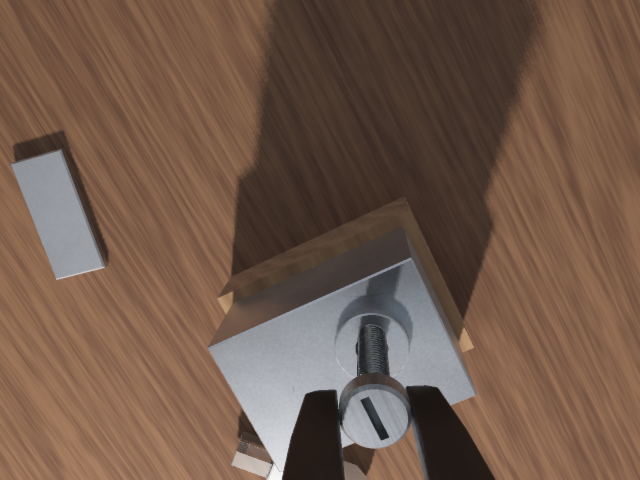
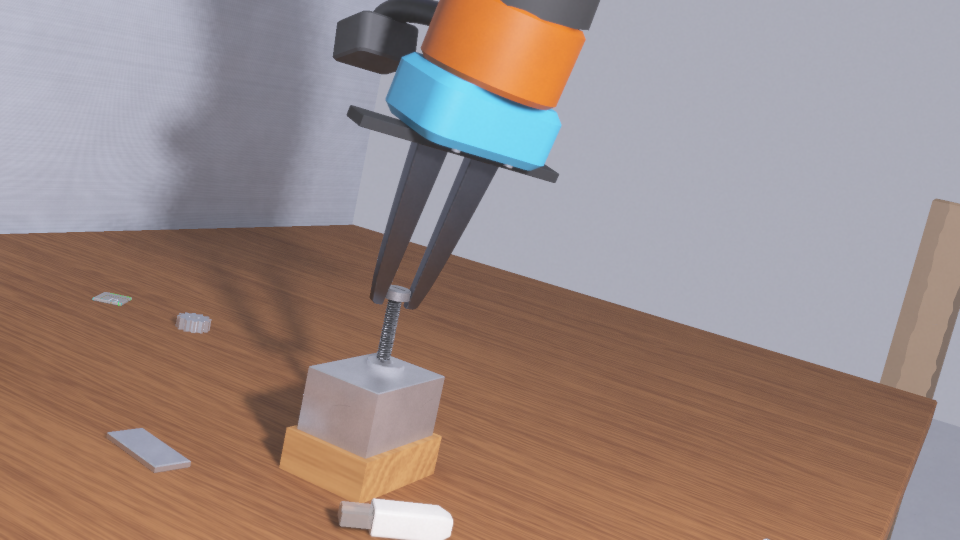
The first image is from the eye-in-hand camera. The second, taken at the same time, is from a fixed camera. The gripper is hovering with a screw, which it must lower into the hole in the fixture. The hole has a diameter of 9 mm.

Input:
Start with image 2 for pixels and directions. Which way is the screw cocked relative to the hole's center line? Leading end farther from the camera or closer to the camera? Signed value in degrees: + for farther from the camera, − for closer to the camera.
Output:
0.0
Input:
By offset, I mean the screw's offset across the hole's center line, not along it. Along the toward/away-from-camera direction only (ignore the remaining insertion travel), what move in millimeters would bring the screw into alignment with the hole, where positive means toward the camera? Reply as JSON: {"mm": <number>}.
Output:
{"mm": 3}
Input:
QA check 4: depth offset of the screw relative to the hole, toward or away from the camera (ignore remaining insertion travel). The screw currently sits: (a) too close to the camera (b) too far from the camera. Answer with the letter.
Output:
b
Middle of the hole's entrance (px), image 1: [371, 348]
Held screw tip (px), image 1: [372, 336]
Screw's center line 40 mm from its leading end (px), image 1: [374, 418]
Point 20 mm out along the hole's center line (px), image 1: [373, 385]
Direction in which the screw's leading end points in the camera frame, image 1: [0.07, -0.26, 0.96]
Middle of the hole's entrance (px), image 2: [386, 361]
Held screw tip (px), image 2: [383, 358]
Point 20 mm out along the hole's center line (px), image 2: [393, 326]
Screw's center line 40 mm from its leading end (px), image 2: [397, 288]
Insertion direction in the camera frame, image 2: [-0.21, 0.96, 0.17]
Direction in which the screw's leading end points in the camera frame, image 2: [-0.21, 0.96, 0.17]
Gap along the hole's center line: 0 mm
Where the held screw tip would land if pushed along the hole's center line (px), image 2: [383, 359]
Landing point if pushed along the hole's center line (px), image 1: [372, 336]
